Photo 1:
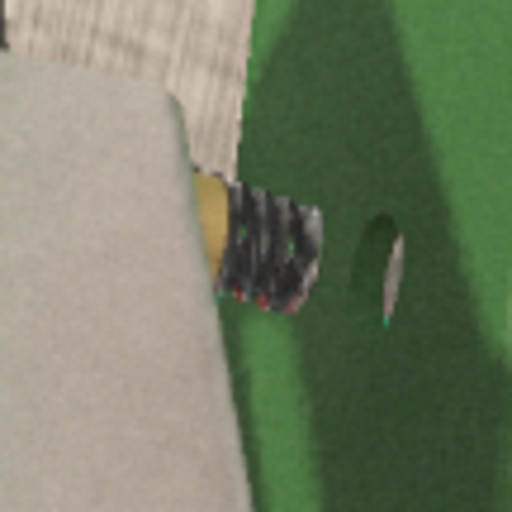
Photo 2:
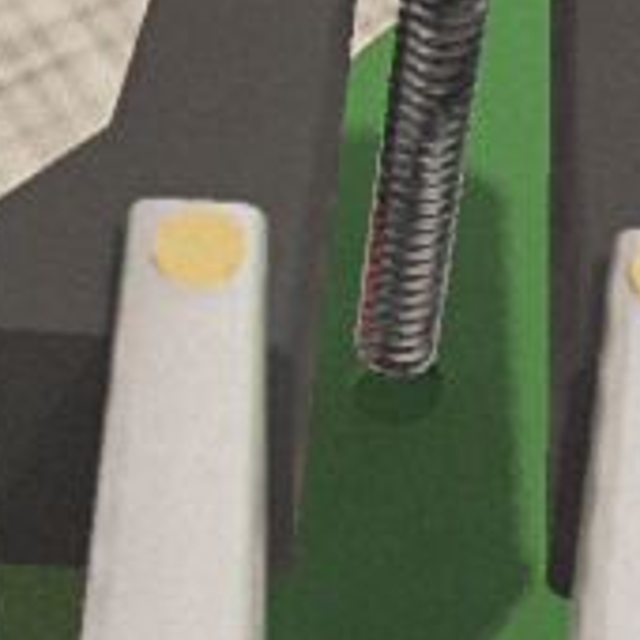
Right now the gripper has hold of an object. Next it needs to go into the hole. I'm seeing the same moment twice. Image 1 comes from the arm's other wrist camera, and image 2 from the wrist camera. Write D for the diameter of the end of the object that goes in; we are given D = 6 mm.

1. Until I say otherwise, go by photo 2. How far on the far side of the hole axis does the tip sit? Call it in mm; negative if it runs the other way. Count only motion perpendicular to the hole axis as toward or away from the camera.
0

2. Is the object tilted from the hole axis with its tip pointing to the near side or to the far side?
near side

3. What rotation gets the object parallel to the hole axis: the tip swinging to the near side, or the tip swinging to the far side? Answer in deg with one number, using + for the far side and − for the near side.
7
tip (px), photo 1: (305,265)
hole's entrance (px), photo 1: (374,277)
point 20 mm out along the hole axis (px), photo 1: (6,196)
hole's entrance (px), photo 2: (396,384)
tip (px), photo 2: (395,350)
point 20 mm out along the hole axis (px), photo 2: (405,193)
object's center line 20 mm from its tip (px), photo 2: (426,128)
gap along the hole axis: 4 mm
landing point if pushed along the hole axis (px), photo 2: (393,383)
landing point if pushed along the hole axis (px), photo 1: (372,279)
